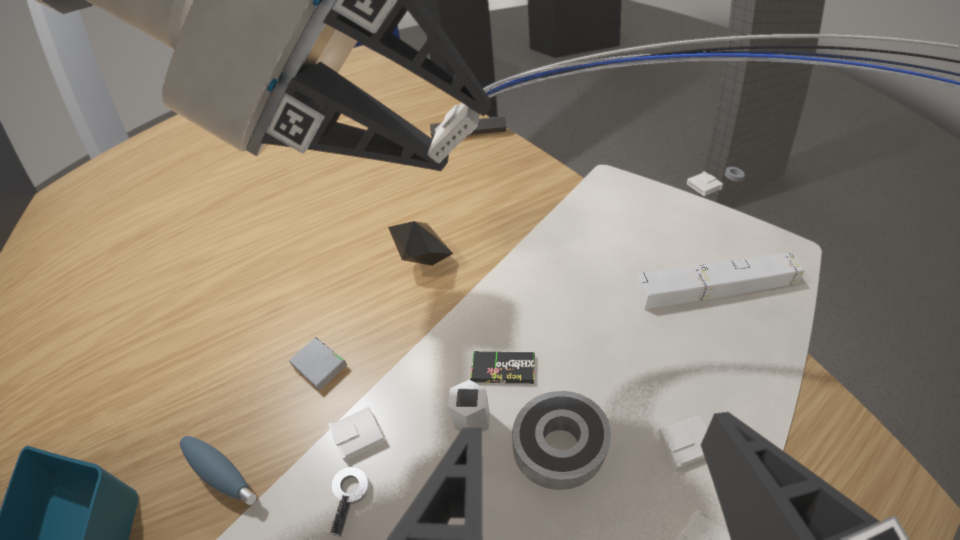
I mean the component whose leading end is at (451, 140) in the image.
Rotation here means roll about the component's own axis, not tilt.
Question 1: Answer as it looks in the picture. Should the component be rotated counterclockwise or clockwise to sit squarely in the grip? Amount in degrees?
7 degrees counterclockwise
